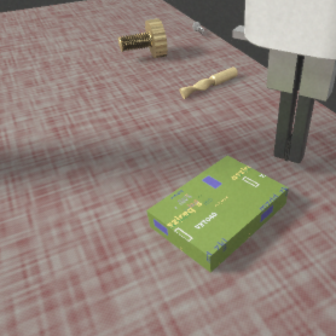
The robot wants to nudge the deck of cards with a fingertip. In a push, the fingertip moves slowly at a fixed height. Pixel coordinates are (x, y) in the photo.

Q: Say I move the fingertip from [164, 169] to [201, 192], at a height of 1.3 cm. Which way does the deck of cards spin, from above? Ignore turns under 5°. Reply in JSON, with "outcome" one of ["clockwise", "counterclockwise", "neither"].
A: {"outcome": "neither"}
